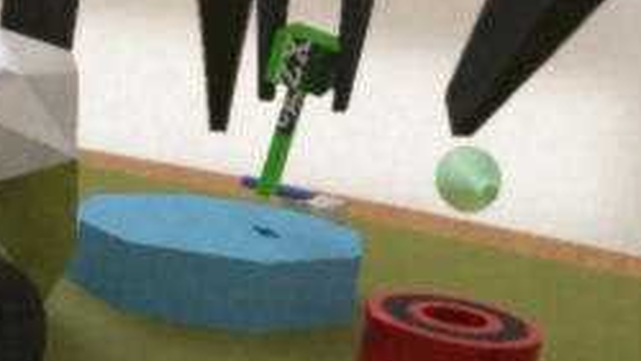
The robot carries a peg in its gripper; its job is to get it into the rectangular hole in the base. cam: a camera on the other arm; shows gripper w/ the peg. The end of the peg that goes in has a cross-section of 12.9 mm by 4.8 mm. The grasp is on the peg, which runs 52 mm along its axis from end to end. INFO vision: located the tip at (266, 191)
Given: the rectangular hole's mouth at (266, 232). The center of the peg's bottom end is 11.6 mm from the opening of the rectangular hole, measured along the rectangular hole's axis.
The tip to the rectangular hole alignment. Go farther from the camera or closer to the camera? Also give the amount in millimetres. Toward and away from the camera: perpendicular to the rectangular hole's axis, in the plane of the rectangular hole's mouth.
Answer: Unclear from this view: somewhere between 16 mm closer and 1 mm farther. A closer look or another angle would help.
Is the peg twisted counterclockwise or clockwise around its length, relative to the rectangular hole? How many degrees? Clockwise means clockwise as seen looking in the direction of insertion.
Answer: Hard to tell from this view: probably between 36 degrees clockwise and 6 degrees clockwise. I'd look again from closer, or from another side.
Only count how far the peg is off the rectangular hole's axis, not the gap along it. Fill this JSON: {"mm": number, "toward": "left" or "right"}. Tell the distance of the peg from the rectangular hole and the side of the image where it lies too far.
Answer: {"mm": 2, "toward": "left"}
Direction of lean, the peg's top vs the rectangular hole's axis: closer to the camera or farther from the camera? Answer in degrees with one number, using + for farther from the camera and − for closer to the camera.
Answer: -13
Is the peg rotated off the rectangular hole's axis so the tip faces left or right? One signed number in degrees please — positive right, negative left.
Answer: -9
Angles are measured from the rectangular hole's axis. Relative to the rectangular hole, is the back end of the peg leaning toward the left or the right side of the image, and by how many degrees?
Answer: Toward the right side, 9 degrees
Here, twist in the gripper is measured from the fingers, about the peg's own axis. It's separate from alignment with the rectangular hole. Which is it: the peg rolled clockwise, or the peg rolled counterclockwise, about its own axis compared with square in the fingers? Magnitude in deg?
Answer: Can't tell exactly from this view: somewhere between 14 degrees clockwise and 15 degrees counterclockwise. I'd look again from closer, or from another side.
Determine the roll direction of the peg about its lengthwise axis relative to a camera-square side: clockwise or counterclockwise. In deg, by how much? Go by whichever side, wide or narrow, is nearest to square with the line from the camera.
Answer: Unclear from this view: probably between 12 degrees clockwise and 17 degrees counterclockwise. I'd look again from closer, or from another side.
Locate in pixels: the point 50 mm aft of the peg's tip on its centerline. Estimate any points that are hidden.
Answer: (312, 40)
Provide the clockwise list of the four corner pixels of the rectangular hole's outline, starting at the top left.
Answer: (249, 226), (268, 227), (282, 238), (263, 236)
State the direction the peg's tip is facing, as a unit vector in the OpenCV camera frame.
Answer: [-0.22, 0.86, 0.46]
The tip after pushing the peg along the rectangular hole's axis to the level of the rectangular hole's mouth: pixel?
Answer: (261, 228)
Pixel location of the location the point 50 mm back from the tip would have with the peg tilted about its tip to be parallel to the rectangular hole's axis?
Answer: (286, 31)
